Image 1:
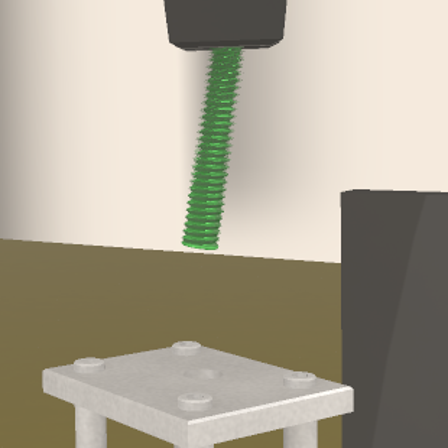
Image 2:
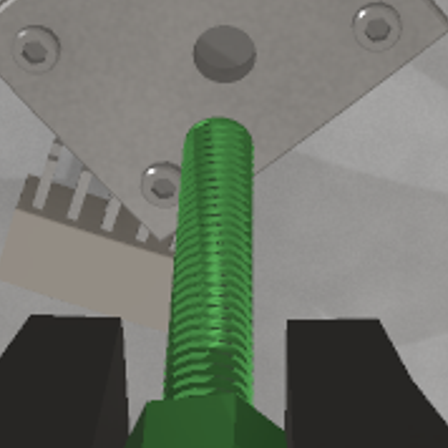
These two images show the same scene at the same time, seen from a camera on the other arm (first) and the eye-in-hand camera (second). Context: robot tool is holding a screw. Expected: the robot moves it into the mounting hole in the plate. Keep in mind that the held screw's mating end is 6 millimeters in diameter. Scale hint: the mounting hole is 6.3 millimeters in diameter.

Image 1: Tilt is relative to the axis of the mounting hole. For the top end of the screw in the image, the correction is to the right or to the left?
left
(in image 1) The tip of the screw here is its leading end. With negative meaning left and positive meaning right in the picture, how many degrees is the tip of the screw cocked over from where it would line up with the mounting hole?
-9°
